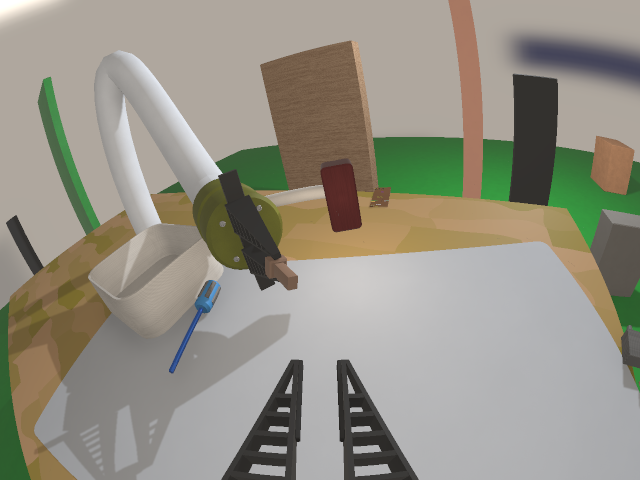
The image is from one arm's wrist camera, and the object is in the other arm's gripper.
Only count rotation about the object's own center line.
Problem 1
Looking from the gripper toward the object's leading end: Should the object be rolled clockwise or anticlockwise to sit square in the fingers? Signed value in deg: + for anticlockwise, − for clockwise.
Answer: -18

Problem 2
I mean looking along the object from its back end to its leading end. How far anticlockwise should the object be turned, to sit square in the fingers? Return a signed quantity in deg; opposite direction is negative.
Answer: -18

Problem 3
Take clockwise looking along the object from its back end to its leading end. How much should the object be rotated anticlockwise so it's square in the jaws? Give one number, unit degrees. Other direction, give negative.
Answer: -18
